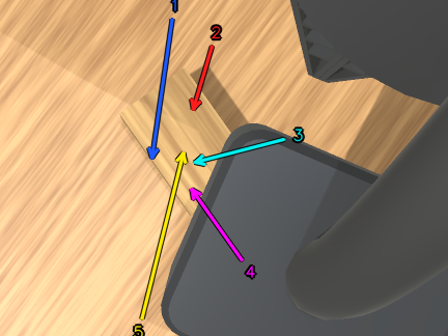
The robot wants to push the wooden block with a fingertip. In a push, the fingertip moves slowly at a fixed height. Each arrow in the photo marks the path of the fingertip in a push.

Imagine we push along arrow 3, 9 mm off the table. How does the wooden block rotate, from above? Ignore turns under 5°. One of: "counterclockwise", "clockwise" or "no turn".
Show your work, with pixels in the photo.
The push goes from (283, 139) to (195, 162).
In the photo, it goes mostly left.
The center of mass is at (187, 143).
The push's line passes below the center of mass.
Pushing left, below the center of mass, turns it clockwise.
Answer: clockwise
